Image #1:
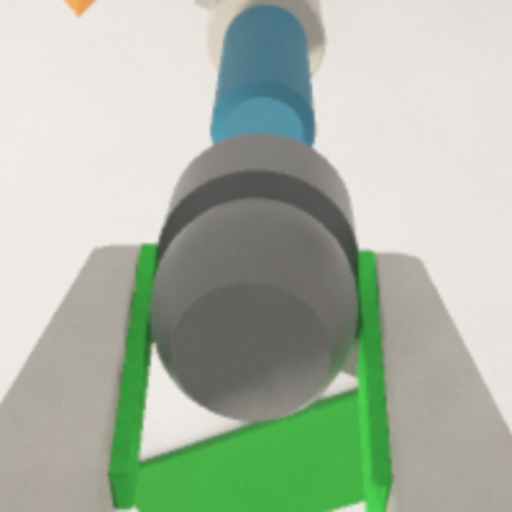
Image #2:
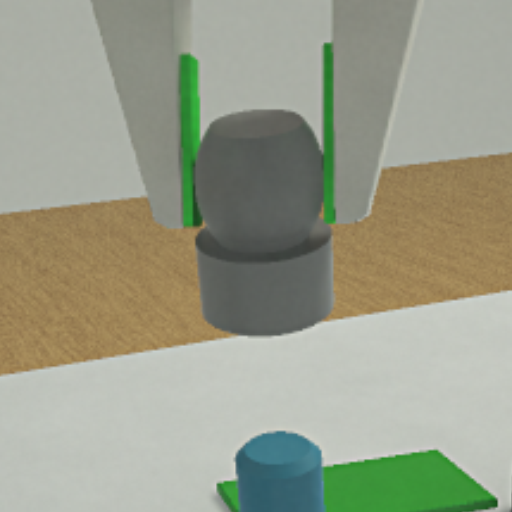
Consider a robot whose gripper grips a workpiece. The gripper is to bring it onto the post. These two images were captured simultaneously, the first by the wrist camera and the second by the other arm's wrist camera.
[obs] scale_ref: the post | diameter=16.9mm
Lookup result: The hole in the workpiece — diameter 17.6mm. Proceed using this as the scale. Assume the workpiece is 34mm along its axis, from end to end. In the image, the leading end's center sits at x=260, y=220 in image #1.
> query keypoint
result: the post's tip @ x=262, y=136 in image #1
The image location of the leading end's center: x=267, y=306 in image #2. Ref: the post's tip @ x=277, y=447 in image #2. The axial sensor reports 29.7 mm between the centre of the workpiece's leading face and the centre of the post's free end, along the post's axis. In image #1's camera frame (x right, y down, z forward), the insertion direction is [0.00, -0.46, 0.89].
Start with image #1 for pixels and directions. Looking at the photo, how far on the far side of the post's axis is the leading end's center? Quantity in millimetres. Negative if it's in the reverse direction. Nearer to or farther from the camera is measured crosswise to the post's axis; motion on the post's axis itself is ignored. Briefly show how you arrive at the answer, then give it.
Image #1: leading end at x=260, y=220, post at x=262, y=136
Image #2: leading end at x=267, y=306, post at x=277, y=447
Let g be the gap along the axis, d the offset away from image #1's camera, and s the offset to the right in image #1
s ≈ 0.0 mm
In image #1 it looks 11.0 mm out along the axis: 0.38 g + 0.93 d = 11.0
In image #2 it looks 25.7 mm out along the axis: 0.87 g + 0.49 d + 0.08 s = 25.7
Solving: g = 29.7 mm, d = -0.3 mm
So: -0.3

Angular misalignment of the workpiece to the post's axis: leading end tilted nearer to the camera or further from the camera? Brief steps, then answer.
Leading end at x=260, y=220
30 mm back along its center line: x=252, y=333
If it were straight, that would be at x=257, y=351
The difference has a component of 17.9 px nearer to the camera
At about 8.09 px/mm, that's 17.9 / 8.09 = 2.2 mm
Its rear end leans asin(2.2 / 30) = 4° that way, so its leading end points further from the camera
So: Further
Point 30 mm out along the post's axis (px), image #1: x=260, y=223
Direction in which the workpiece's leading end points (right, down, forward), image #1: [0.02, -0.39, 0.92]
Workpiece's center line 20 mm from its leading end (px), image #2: x=260, y=203
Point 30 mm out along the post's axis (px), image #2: x=267, y=304
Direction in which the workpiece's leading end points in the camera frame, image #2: [0.11, 0.87, 0.48]
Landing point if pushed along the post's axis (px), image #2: x=277, y=448
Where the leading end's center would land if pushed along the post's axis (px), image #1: x=263, y=134
